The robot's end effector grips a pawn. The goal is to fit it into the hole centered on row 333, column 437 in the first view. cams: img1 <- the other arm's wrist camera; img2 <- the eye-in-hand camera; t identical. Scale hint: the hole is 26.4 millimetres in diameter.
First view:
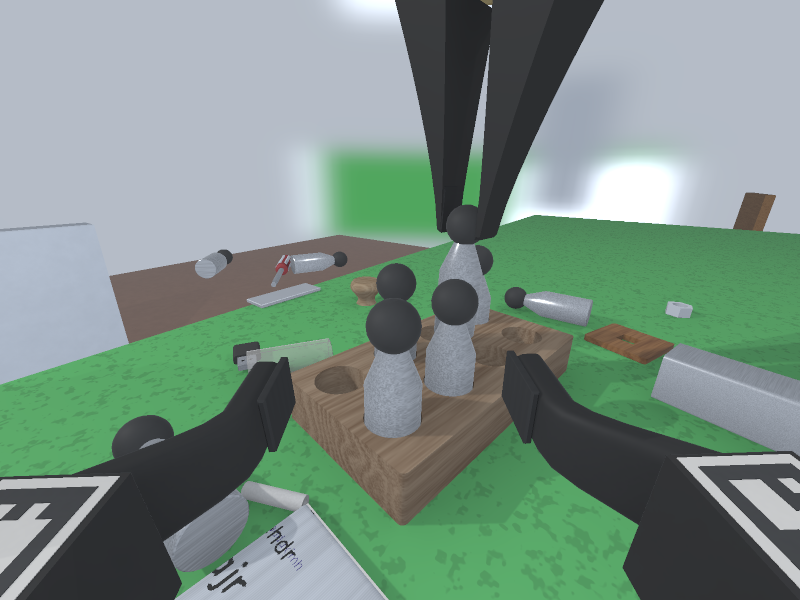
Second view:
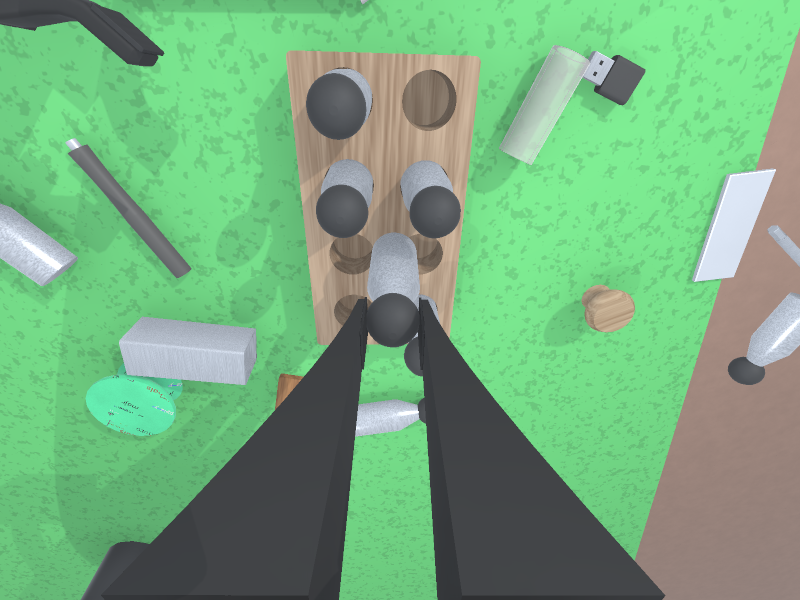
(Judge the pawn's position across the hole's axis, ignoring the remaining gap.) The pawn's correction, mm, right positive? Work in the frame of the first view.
-10 mm
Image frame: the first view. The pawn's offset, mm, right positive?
10 mm
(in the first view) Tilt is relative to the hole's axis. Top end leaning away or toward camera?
toward
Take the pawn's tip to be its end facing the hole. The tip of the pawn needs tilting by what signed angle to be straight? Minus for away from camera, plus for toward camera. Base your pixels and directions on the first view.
+2°
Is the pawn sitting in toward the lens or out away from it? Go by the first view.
in
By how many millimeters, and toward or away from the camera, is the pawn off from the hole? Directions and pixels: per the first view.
13 mm toward the camera.
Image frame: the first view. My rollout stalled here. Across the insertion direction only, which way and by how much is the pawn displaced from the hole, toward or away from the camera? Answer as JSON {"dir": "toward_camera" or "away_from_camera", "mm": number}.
{"dir": "toward_camera", "mm": 13}
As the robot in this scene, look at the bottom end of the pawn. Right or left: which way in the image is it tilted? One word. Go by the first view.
left
